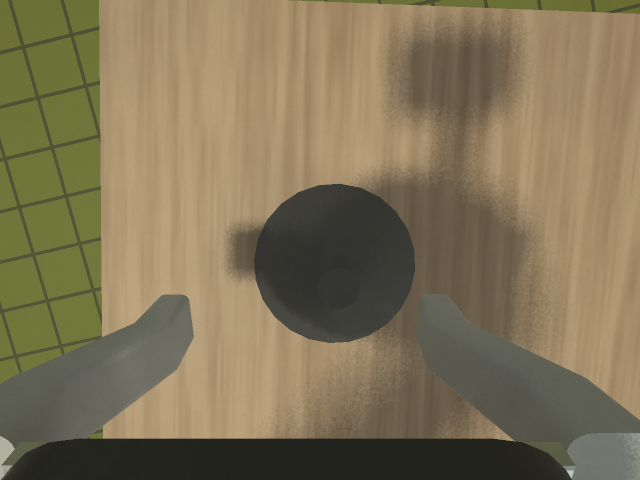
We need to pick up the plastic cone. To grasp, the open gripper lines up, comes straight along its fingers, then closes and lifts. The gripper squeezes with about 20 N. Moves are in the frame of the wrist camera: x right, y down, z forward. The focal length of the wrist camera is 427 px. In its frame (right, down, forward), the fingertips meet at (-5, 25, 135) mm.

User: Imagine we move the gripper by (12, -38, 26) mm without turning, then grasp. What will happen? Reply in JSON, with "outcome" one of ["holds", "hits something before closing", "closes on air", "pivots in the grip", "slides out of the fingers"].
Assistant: {"outcome": "closes on air"}

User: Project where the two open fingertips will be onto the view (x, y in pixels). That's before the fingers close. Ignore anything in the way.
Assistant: (243, 205) and (432, 204)

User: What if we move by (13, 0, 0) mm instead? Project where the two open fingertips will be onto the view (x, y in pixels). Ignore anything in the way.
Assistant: (232, 318) and (458, 317)

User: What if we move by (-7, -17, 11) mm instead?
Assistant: (181, 263) and (389, 262)
